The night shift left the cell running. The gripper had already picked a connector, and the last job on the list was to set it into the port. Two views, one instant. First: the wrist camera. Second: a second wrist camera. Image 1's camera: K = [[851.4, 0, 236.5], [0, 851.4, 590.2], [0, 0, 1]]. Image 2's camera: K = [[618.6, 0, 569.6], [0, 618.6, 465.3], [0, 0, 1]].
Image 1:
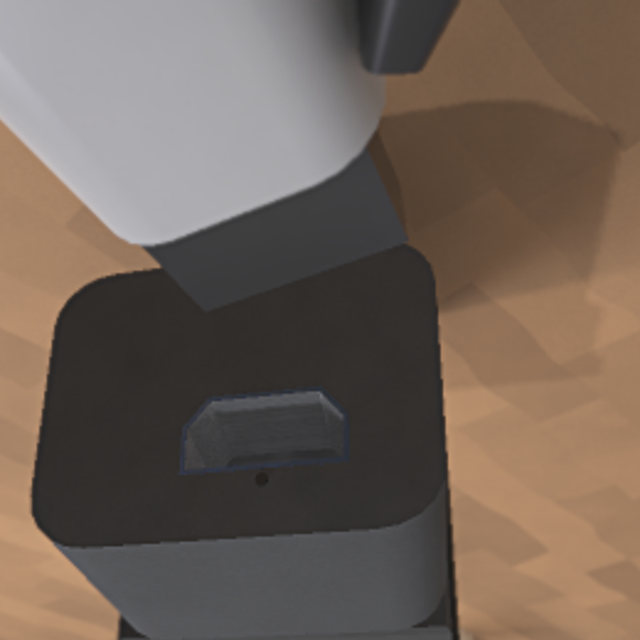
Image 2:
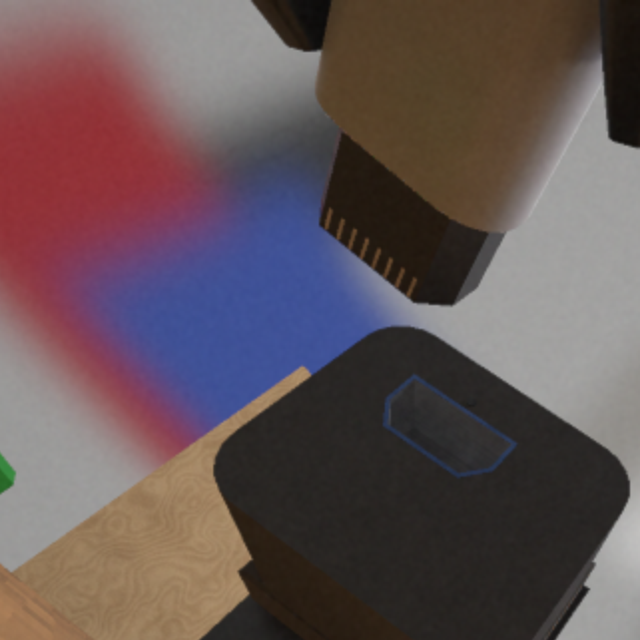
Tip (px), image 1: x=297, y=233
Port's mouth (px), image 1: x=263, y=429
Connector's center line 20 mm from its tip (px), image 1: x=217, y=110
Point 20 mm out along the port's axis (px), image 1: x=234, y=344
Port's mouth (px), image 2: x=443, y=429
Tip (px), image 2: x=391, y=251
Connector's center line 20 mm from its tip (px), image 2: x=437, y=127
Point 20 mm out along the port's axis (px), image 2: x=449, y=358
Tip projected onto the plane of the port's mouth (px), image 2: x=394, y=403
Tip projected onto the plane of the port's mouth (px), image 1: x=333, y=414

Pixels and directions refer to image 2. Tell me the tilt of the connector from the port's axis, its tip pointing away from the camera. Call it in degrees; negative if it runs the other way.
-1

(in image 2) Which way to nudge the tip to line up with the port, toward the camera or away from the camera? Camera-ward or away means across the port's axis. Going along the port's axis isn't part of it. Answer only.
Toward

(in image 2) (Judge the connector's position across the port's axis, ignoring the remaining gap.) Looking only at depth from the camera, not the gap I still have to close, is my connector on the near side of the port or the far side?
It's on the far side.

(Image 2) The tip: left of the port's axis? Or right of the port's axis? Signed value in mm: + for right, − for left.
-9

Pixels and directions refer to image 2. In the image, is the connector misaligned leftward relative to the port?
Yes

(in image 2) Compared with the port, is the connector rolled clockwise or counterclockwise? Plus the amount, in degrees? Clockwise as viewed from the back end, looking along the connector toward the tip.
Counterclockwise, 4°

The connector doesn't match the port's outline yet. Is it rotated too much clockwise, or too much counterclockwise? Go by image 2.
It's rotated too much counterclockwise.

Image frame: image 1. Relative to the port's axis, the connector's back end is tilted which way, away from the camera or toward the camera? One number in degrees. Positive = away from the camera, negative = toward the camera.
-8
